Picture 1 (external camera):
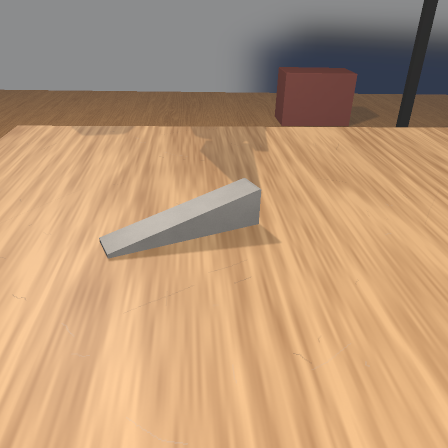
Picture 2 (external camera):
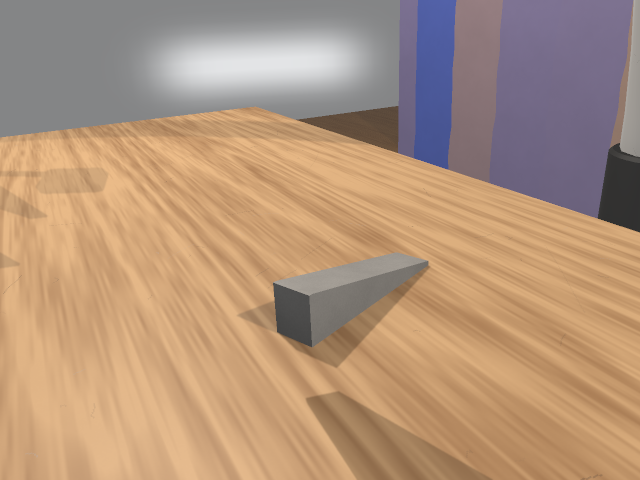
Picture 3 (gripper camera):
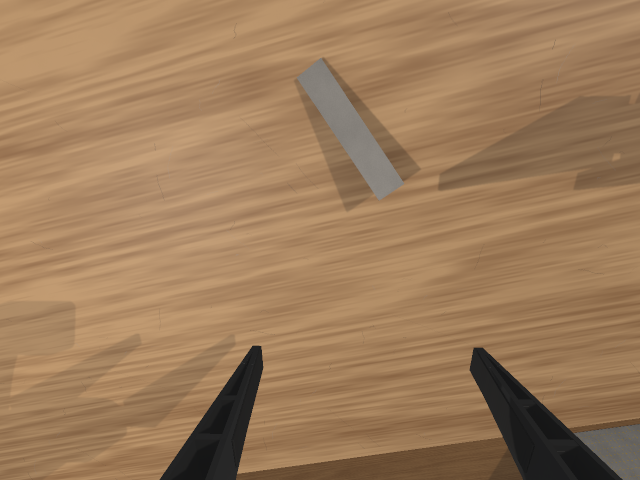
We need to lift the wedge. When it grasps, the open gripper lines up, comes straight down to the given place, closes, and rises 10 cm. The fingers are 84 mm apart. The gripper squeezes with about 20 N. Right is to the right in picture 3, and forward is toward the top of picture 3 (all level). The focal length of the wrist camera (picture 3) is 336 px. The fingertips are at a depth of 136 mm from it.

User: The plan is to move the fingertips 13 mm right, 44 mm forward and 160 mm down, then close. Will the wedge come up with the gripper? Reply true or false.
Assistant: true

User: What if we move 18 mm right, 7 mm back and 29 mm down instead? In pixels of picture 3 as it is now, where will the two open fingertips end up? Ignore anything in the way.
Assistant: [311, 329] and [484, 330]

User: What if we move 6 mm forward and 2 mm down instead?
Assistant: [262, 342] and [472, 344]

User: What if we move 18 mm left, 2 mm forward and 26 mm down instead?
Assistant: [234, 315] and [410, 316]

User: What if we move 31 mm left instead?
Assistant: [187, 355] and [393, 357]
